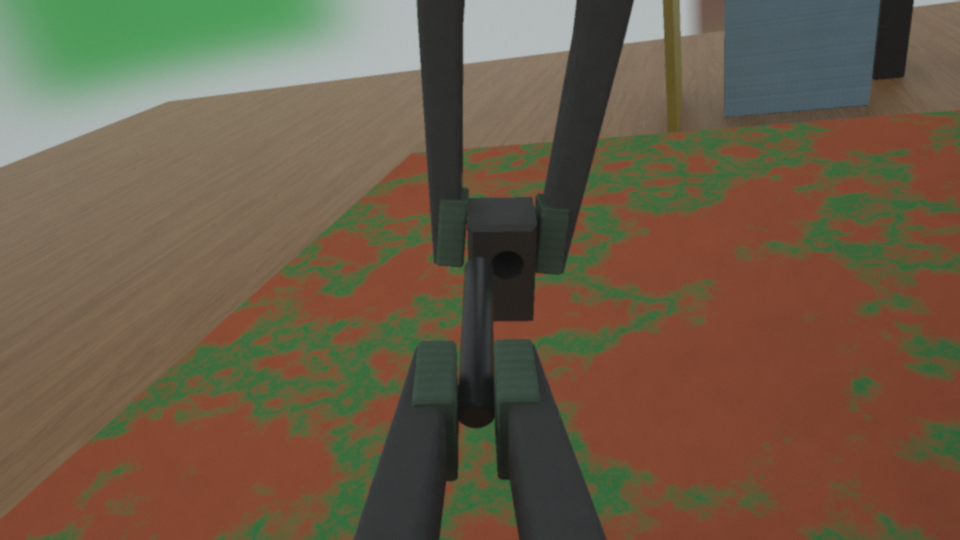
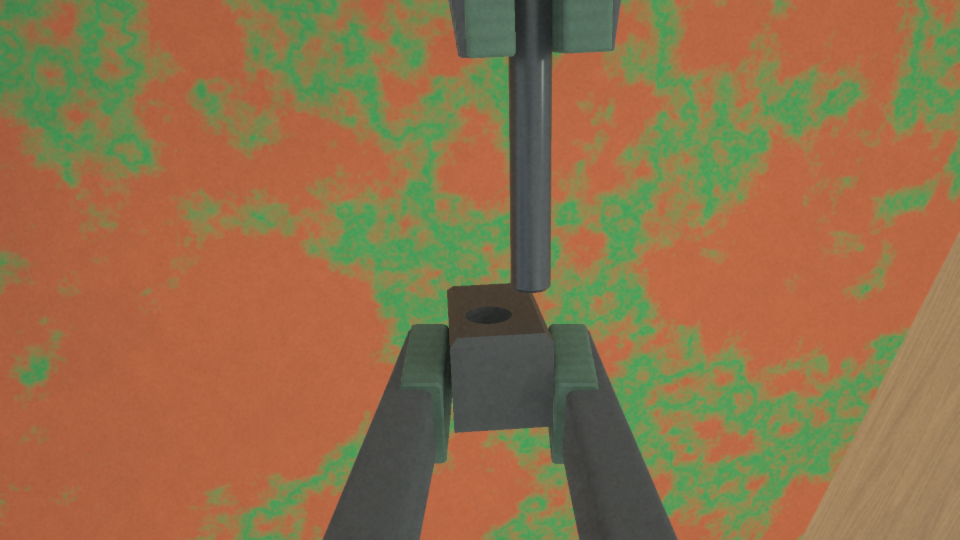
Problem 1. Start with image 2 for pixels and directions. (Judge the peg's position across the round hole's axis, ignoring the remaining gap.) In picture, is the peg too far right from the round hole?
Yes

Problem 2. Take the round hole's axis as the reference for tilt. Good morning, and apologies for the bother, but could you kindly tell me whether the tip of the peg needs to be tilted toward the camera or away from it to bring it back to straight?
Away

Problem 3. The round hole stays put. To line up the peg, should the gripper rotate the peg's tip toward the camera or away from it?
Rotate the tip 3° away from the camera.

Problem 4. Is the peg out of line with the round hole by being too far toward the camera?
Yes
